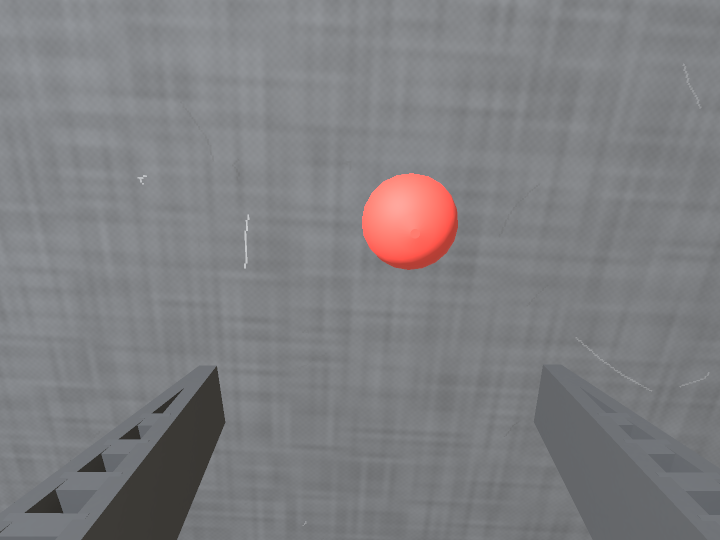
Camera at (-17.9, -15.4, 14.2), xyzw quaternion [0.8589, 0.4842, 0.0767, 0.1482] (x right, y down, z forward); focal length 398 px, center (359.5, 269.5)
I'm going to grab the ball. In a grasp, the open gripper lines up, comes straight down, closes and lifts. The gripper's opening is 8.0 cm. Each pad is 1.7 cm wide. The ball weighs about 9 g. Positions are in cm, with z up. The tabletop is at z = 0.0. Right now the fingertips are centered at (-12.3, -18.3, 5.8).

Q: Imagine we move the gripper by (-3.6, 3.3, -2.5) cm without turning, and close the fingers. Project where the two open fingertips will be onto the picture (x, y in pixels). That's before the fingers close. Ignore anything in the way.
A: (267, 191) and (561, 188)

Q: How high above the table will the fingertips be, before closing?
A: 3.3 cm

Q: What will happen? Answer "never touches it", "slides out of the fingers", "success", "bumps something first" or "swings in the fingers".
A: never touches it

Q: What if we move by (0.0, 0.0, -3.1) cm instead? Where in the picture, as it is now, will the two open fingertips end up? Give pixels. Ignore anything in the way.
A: (253, 335) and (498, 334)

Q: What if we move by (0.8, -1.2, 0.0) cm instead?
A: (202, 434) and (506, 434)

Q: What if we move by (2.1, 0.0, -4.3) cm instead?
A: (296, 364) and (513, 363)

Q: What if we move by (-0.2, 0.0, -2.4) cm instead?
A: (245, 341) and (503, 340)

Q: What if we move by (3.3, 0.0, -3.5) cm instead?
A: (310, 399) and (534, 399)
